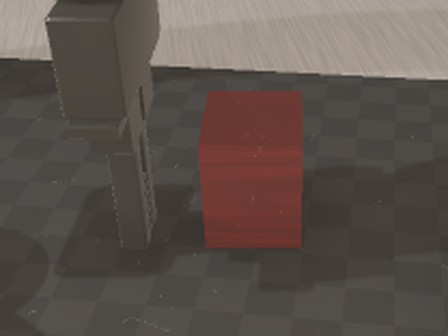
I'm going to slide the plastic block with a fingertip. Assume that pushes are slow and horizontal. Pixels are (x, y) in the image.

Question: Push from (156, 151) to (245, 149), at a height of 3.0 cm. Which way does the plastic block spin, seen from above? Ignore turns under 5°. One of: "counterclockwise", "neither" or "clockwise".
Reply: clockwise
